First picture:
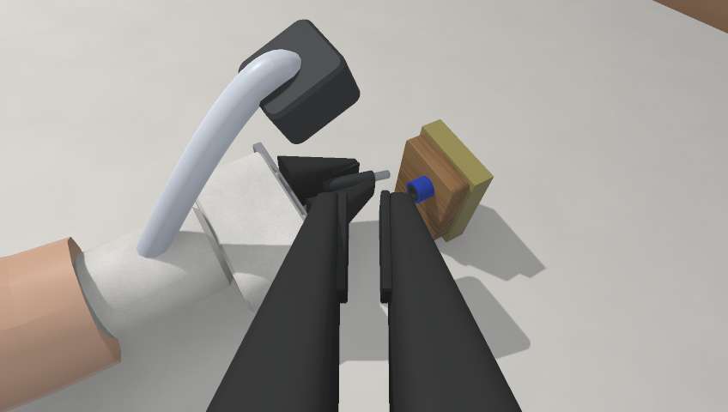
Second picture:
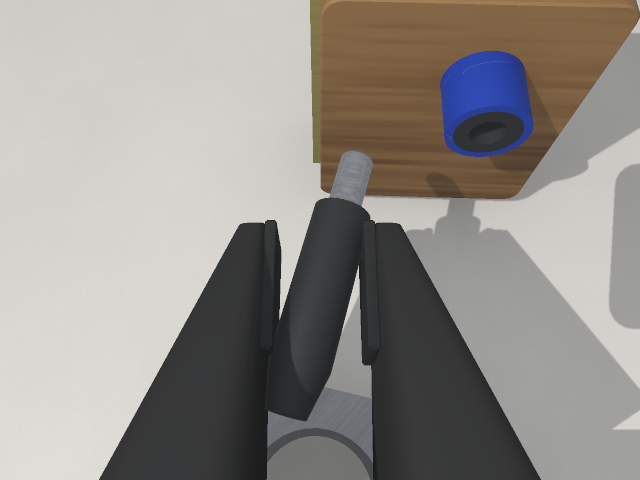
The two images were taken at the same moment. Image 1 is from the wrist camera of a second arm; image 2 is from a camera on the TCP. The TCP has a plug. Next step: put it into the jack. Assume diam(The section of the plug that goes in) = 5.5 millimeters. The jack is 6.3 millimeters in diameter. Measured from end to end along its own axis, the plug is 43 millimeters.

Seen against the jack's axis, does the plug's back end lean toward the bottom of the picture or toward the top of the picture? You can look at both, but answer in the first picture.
Up

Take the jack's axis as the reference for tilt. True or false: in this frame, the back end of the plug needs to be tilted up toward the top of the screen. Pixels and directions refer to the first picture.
False

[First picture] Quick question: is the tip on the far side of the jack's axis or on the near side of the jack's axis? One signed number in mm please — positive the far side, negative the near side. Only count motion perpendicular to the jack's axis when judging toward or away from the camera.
13.4

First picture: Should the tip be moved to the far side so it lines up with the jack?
No

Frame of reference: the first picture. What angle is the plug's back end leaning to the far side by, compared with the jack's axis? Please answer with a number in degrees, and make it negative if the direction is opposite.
7

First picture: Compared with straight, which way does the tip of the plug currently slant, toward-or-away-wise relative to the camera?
Toward the camera

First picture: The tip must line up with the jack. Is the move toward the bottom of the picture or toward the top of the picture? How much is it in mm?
16.9 mm down
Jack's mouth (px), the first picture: [412, 192]
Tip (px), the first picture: [389, 173]
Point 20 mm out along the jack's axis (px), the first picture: [385, 205]
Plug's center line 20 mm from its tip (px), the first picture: [359, 180]
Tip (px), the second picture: [358, 156]
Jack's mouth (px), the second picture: [488, 133]
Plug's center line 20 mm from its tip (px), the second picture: [328, 262]
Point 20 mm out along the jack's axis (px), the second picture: [501, 243]
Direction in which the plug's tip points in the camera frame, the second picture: [0.26, -0.88, 0.39]
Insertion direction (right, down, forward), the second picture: [0.03, -0.91, 0.41]
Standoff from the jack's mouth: 3.2 mm
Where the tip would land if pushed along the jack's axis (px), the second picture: [358, 141]
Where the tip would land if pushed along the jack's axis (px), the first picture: [393, 172]

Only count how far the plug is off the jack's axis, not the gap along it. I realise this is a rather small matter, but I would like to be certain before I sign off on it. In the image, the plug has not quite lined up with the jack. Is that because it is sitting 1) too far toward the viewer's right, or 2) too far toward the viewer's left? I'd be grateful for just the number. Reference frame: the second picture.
2

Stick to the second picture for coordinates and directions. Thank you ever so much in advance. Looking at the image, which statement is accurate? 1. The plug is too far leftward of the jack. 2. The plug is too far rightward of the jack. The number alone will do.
1
